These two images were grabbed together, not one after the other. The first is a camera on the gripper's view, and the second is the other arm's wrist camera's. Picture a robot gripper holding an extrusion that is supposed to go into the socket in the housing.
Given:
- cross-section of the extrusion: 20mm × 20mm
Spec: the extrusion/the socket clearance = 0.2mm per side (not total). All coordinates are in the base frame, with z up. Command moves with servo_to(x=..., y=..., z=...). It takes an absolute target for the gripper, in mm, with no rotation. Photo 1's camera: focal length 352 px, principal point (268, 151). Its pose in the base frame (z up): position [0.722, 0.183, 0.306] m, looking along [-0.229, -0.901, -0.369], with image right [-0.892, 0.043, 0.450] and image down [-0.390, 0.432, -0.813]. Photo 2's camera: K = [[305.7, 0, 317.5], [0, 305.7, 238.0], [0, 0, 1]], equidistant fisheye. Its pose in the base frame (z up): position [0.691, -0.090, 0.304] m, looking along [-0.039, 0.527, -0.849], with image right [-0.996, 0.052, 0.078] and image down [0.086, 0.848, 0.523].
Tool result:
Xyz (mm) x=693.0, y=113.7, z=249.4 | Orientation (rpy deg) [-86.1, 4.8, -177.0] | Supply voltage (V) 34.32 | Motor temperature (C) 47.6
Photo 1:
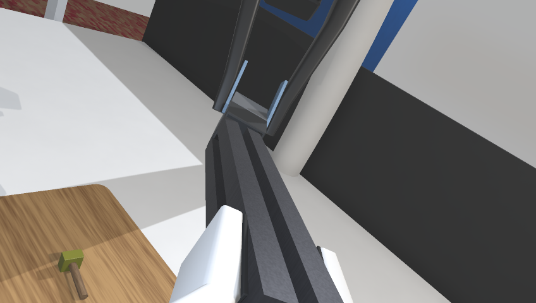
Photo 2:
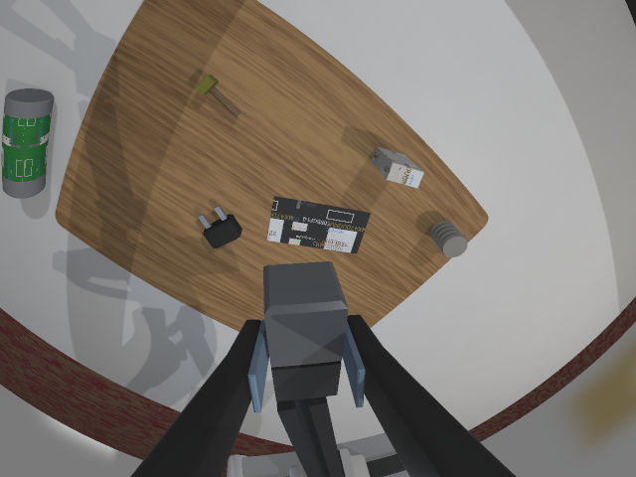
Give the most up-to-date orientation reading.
[-86.1, 4.8, -177.0]

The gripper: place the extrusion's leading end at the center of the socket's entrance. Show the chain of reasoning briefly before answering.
Now at x=693.0, y=113.7, z=249.4
Move by x=-2.2, y=-7.9, z=-1.6
x: 693.0 - 2.2 = 690.8
y: 113.7 - 7.9 = 105.8
z: 249.4 - 1.6 = 247.8
Answer: servo_to(x=690.8, y=105.8, z=247.8)
